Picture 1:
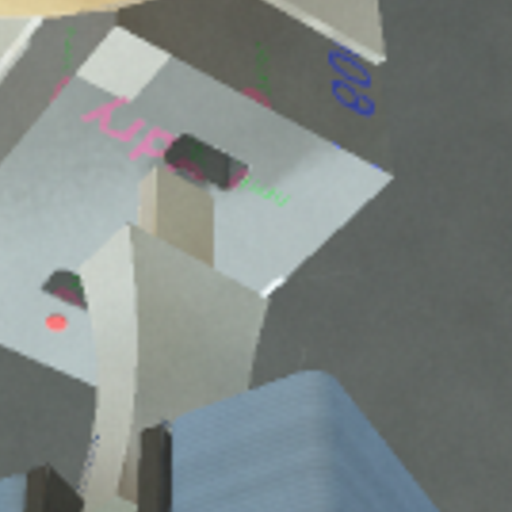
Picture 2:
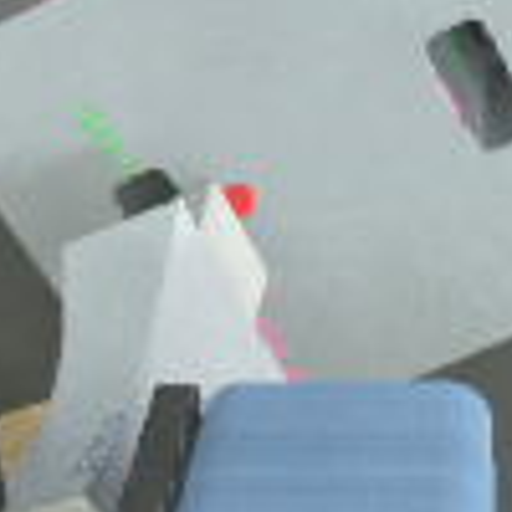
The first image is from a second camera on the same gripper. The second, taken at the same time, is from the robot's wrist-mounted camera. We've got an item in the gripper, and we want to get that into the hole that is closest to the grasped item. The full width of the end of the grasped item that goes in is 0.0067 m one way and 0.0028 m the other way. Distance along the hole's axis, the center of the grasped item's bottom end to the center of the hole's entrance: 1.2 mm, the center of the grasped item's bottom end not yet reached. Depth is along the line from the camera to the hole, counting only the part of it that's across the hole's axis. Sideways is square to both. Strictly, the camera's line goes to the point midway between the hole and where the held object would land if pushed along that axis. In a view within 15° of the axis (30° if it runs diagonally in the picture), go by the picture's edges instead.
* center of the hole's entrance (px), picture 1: [206, 163]
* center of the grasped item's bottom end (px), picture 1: [176, 188]
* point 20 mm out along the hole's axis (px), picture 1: [207, 327]
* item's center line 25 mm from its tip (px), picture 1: [173, 402]
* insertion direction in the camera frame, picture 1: [0.00, -0.67, 0.74]
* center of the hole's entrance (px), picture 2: [169, 231]
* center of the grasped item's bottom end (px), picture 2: [221, 235]
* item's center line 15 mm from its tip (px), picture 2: [183, 365]
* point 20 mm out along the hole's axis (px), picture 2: [110, 409]
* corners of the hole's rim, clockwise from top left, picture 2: [107, 191], [160, 165], [230, 270], [178, 294]
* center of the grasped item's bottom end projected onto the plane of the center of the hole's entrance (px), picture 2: [224, 225]
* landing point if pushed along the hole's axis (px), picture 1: [176, 179]
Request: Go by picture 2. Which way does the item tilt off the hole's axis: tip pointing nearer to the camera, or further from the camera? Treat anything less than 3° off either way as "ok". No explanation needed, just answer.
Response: ok
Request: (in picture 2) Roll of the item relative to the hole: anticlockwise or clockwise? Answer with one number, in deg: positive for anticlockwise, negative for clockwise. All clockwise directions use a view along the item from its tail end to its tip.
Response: -3
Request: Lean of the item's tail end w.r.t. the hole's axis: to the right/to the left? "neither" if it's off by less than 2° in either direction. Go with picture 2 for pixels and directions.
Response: neither
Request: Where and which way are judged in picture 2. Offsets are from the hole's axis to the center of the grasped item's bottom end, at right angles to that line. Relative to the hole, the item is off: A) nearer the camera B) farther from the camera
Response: A
